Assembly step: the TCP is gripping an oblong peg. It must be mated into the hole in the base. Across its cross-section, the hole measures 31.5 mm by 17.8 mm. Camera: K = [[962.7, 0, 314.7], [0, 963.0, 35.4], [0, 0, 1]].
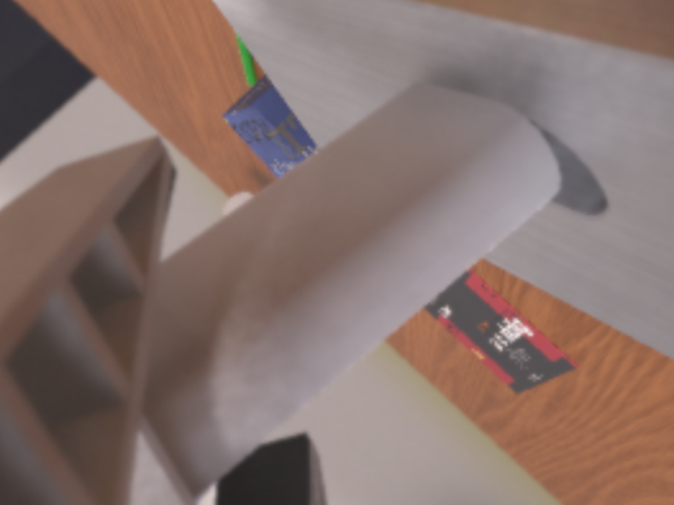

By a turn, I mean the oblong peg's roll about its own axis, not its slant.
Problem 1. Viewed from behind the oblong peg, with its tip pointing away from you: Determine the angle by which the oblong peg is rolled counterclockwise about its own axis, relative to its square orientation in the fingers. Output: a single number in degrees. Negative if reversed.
4
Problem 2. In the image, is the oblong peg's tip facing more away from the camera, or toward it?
away
